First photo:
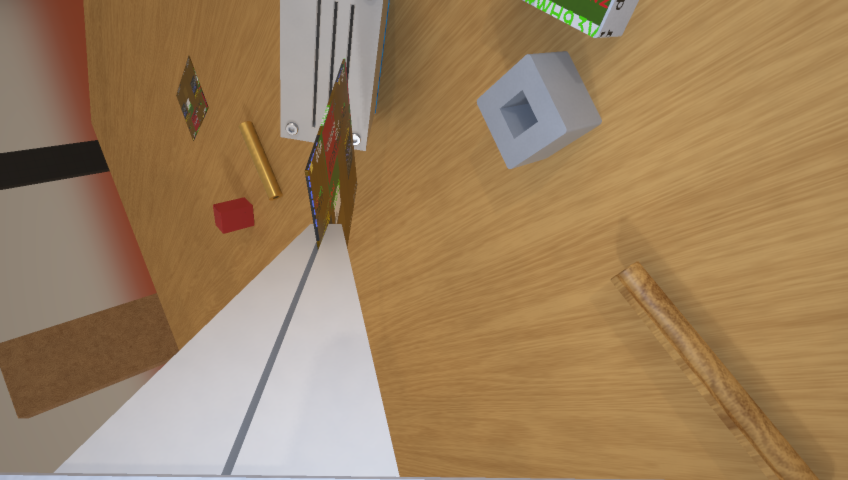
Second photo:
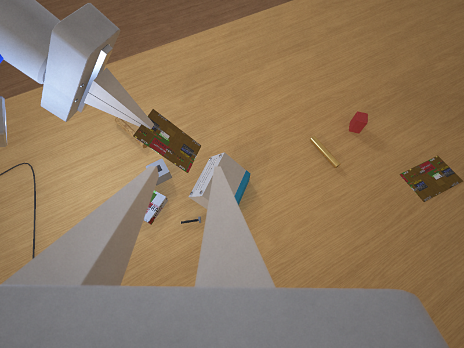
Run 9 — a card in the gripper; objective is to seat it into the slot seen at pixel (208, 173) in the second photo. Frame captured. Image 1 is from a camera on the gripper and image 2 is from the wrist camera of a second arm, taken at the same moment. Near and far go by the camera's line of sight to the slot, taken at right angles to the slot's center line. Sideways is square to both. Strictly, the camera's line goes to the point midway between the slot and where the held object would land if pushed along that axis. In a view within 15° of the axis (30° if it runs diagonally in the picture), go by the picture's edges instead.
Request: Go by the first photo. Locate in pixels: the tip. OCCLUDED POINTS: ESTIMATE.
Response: [350, 126]

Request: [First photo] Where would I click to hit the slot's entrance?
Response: [316, 68]

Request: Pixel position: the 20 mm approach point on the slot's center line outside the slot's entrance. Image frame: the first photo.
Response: [306, 84]

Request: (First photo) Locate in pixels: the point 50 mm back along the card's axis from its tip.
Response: [336, 190]

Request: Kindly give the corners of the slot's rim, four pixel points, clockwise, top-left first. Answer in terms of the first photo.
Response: [317, 1], [320, 2], [315, 125], [312, 125]

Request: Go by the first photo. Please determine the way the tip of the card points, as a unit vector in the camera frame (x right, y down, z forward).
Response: [-0.03, -0.60, 0.80]

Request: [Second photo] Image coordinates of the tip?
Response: [195, 158]

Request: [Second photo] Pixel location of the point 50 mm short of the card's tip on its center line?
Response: [166, 138]

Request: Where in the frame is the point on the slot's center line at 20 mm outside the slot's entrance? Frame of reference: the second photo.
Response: [198, 165]

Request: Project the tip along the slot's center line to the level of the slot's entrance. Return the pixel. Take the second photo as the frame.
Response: [206, 167]

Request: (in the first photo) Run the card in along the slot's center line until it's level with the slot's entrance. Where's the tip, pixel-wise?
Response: [357, 105]

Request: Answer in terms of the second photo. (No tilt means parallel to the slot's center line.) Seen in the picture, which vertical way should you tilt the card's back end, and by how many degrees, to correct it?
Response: Up, 1.5°

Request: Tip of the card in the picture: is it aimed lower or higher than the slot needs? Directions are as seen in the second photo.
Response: higher

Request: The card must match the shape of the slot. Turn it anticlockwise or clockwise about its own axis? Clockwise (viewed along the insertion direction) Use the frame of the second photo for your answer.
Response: clockwise

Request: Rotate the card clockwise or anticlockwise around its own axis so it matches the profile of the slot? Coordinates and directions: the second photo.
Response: clockwise

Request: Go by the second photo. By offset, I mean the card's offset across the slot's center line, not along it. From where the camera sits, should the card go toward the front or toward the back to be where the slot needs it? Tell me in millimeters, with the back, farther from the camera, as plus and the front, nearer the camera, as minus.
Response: -23 mm

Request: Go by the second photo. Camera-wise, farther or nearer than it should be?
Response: Farther

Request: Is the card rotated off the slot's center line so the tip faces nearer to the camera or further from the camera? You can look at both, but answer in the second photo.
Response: nearer
